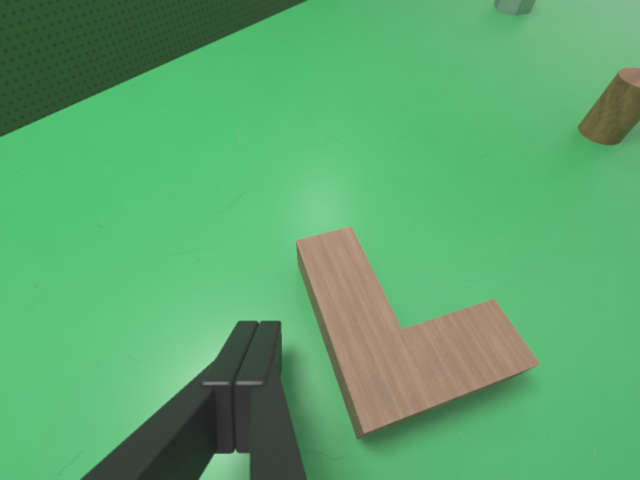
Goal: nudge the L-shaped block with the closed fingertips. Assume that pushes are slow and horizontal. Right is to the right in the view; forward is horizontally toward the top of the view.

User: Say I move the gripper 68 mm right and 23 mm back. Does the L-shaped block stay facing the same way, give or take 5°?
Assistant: No

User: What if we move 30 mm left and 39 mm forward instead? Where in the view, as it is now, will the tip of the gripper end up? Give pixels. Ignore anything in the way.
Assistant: [204, 262]

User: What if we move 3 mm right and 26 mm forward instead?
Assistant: [273, 287]
